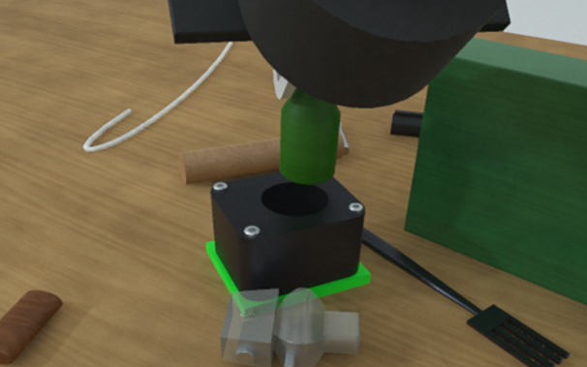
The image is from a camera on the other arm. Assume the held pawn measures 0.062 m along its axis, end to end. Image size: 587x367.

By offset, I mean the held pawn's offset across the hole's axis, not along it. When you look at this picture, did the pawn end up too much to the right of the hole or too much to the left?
right
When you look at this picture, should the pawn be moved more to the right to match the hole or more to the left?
left
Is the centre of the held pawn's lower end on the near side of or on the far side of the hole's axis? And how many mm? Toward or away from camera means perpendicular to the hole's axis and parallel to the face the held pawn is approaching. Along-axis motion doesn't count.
far side, 12.8 mm
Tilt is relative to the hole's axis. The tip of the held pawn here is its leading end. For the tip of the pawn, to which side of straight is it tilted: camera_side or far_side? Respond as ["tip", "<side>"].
["tip", "far_side"]
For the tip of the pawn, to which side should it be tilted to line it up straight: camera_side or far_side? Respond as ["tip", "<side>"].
["tip", "camera_side"]
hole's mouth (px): (294, 198)
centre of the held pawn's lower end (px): (307, 170)
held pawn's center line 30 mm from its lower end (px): (311, 108)
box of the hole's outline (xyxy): [260, 182, 328, 216]
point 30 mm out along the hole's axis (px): (296, 135)
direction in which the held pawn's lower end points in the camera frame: [-0.05, 0.75, 0.65]
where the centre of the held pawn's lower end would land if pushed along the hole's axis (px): (306, 185)
